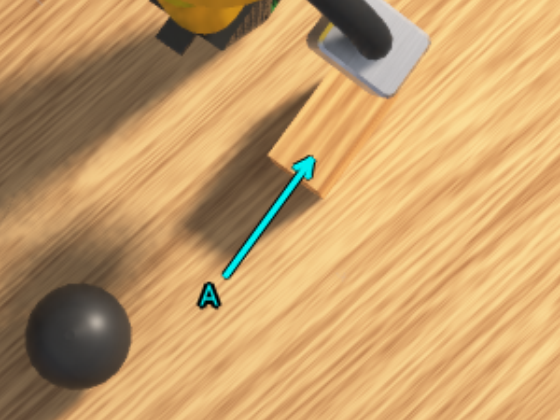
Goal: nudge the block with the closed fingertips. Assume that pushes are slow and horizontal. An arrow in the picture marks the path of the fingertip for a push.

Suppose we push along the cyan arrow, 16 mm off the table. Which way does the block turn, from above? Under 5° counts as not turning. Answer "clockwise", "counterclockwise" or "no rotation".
no rotation

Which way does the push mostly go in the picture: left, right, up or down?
up
